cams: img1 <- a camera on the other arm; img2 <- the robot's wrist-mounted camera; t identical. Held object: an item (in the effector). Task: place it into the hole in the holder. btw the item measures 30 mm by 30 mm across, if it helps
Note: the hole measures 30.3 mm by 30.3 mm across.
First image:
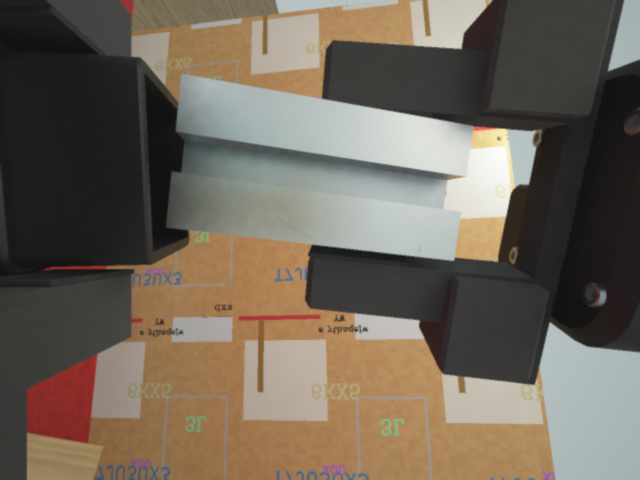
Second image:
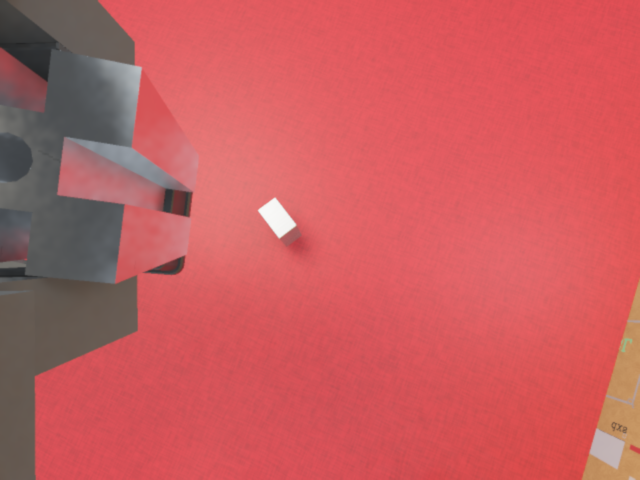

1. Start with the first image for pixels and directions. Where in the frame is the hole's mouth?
(170, 172)
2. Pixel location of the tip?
(188, 162)
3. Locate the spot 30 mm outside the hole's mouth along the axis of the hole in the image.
(310, 174)
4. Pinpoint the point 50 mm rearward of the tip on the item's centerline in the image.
(389, 191)
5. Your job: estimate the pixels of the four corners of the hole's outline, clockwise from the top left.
(144, 72), (183, 116), (187, 237), (152, 251)
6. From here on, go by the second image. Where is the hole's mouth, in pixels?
(109, 206)
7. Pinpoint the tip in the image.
(140, 197)
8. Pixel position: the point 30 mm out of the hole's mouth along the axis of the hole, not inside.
(60, 179)
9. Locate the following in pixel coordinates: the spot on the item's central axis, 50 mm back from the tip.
(52, 171)
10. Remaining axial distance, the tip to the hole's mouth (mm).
2.1 mm
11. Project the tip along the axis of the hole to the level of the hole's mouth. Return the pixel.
(142, 199)
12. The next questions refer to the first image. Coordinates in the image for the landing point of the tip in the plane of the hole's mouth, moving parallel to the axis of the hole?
(179, 162)
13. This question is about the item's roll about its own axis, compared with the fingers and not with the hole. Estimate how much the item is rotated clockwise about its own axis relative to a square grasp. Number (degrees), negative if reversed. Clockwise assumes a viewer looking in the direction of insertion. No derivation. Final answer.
+8
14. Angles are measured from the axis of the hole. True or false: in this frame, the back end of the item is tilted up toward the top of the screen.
False
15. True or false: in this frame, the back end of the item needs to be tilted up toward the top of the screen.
True
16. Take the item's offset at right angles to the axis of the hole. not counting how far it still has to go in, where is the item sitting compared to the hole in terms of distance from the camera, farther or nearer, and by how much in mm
farther, 9.1 mm
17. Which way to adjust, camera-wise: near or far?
Near.
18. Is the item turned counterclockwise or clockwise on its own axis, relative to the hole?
clockwise
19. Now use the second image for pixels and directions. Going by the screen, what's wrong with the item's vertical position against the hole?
It's high
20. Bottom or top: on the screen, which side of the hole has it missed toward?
top
